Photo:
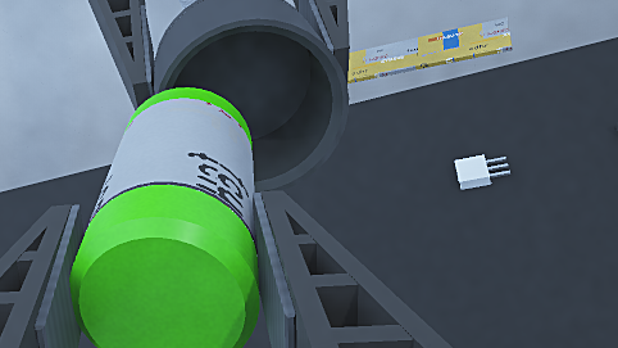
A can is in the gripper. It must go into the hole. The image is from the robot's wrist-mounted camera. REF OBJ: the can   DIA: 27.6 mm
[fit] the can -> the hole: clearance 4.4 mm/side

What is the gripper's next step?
Swing the can's back end 6° right and 3° away from the camera, pivoting on its leading end. Move the can 14.9 mm right. Then slide it straight in.
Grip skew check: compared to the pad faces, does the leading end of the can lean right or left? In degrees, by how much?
5° right
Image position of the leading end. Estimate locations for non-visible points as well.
(187, 144)
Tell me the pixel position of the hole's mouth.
(250, 113)
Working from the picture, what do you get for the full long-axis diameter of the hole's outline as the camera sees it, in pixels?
167
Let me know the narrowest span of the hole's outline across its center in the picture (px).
149
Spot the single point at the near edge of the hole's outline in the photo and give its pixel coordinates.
(235, 36)
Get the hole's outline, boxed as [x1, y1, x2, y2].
[168, 33, 334, 185]
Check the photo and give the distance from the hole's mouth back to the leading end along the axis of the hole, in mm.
5.9
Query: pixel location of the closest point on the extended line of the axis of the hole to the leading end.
(254, 124)
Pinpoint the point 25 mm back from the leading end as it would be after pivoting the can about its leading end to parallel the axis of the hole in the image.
(194, 202)
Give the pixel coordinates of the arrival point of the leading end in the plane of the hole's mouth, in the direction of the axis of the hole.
(186, 133)
